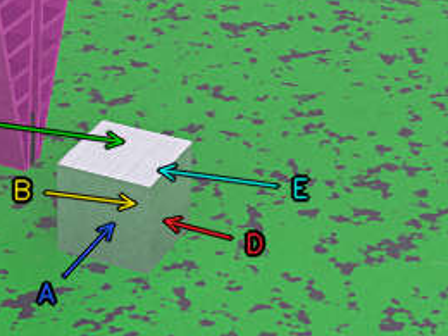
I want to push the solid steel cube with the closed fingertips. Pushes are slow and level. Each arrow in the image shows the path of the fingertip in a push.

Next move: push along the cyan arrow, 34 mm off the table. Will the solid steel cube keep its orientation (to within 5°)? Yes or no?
Yes
